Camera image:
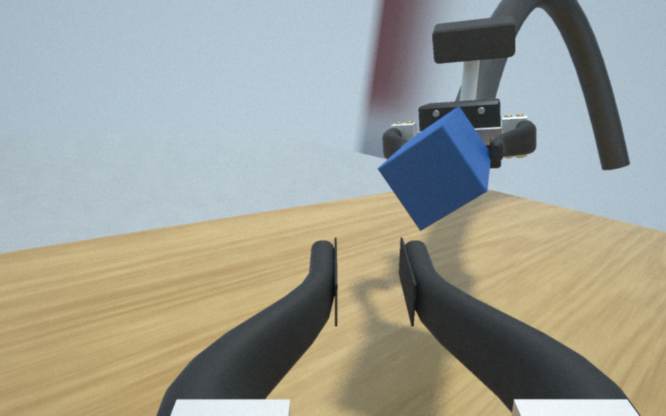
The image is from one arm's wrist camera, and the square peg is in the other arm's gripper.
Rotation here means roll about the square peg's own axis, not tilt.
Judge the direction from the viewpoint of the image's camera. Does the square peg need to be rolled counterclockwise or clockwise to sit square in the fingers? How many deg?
clockwise, 31 degrees
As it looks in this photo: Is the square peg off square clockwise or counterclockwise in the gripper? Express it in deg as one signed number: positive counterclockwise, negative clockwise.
31
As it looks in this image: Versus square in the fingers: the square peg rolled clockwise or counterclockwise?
counterclockwise
